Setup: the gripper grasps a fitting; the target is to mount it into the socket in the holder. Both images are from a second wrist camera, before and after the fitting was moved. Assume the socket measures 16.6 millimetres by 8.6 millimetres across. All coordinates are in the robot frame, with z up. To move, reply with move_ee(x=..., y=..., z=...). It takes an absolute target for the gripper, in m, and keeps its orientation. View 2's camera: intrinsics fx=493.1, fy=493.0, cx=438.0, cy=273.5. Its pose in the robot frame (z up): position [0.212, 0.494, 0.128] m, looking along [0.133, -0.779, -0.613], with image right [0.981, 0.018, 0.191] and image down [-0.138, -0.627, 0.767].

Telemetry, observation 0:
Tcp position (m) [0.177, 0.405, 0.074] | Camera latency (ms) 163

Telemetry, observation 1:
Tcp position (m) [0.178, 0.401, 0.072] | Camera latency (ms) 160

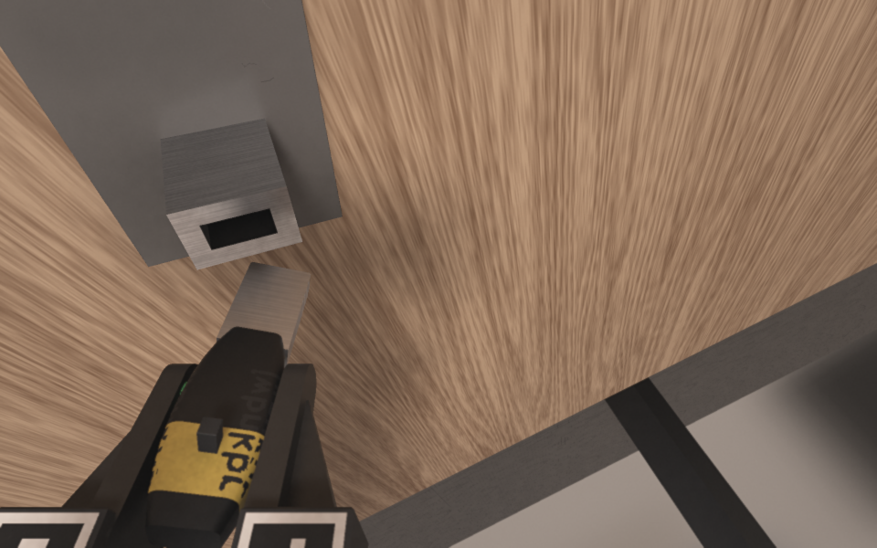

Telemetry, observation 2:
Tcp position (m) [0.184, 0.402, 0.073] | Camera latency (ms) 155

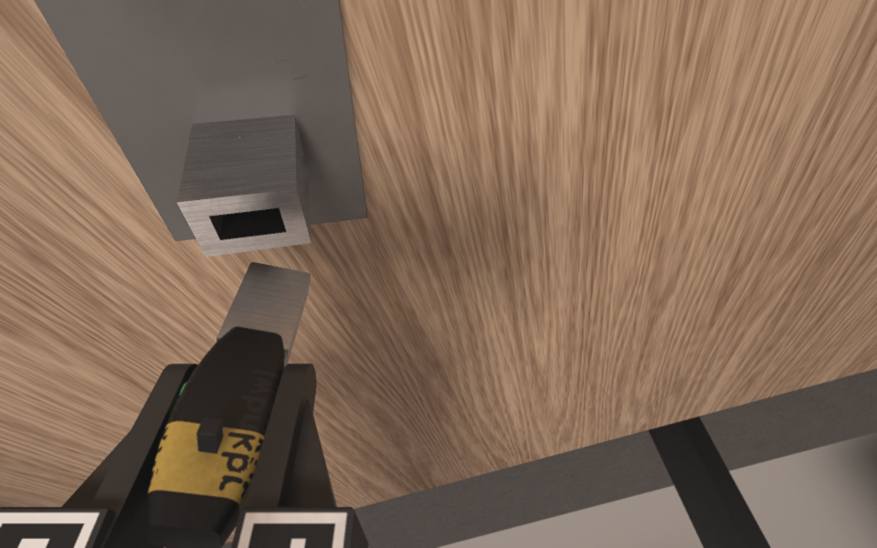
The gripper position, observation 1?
[0.178, 0.401, 0.072]
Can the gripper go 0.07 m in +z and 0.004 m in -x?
move_ee(x=0.180, y=0.402, z=0.143)
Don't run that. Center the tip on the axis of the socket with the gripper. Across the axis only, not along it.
move_ee(x=0.178, y=0.410, z=0.073)
